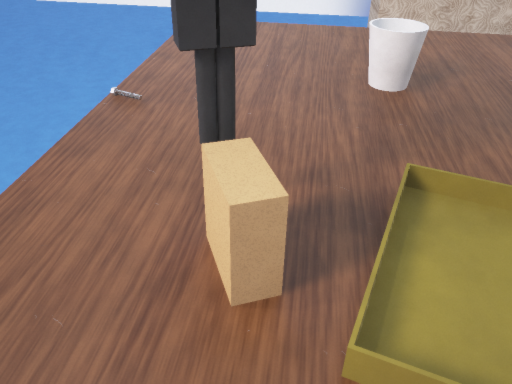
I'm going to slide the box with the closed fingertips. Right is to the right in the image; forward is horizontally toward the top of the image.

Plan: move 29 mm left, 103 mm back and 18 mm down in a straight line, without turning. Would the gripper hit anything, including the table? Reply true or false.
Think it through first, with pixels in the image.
Path of the gripper's tip: (217, 140) to (153, 255)
Height above the table: 63 mm to 45 mm
After 28 mm, a finger hits the box at (212, 167).
Answer: true
